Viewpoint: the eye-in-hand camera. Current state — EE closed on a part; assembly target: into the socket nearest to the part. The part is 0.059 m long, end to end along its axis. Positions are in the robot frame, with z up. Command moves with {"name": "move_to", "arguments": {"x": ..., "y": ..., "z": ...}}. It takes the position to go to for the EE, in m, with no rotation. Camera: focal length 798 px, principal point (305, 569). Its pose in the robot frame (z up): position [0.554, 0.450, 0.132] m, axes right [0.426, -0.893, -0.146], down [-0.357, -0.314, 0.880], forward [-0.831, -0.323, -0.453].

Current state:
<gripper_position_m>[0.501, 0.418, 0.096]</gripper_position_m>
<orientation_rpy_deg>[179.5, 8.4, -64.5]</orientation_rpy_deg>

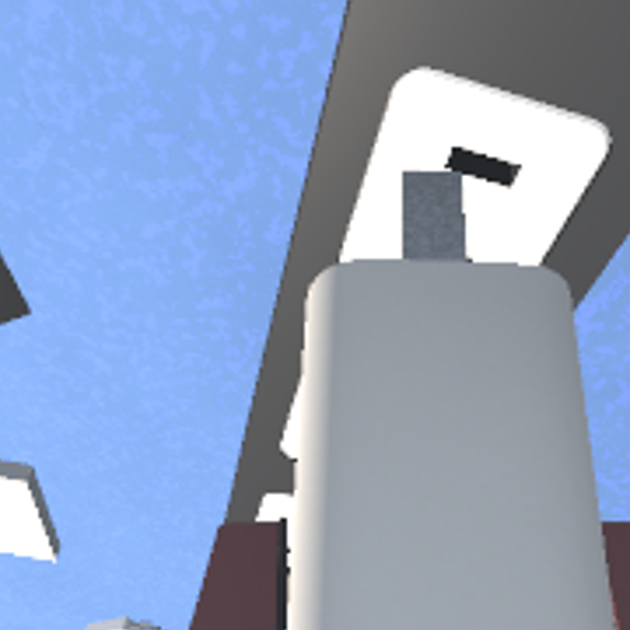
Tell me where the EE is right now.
[0.501, 0.418, 0.096]
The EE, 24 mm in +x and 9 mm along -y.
{"name": "move_to", "arguments": {"x": 0.525, "y": 0.409, "z": 0.096}}
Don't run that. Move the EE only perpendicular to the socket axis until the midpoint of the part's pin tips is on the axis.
{"name": "move_to", "arguments": {"x": 0.503, "y": 0.415, "z": 0.096}}
